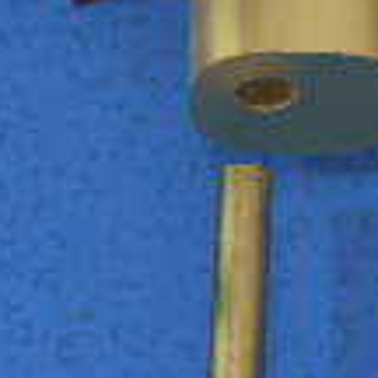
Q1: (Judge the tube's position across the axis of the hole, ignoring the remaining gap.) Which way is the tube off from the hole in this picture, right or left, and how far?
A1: Left, 2.9 mm
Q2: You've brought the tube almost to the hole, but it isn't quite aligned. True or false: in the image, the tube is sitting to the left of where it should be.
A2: True
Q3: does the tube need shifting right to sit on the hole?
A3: yes
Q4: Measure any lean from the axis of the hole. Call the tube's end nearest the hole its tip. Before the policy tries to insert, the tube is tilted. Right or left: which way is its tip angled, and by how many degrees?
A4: Right, 2 degrees
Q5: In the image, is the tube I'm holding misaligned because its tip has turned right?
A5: Yes
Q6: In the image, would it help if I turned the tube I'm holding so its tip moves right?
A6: No
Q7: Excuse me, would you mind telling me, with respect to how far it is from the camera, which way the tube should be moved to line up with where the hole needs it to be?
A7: Nearer the camera
